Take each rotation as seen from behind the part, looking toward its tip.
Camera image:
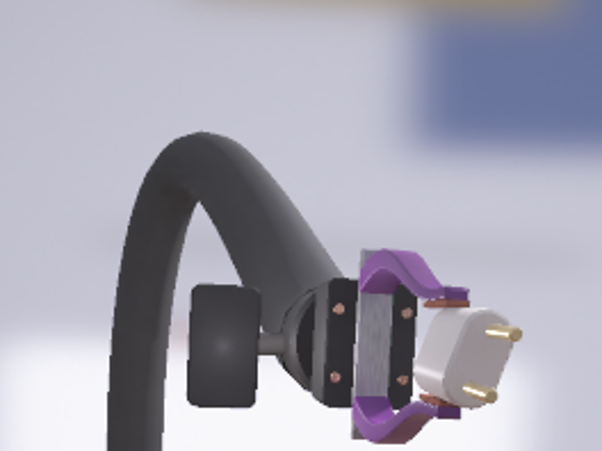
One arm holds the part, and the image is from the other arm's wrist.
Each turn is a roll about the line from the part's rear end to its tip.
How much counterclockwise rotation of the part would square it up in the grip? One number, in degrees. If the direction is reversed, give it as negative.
-18.7
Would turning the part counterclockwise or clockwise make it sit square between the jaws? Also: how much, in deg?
Clockwise, 18.7°
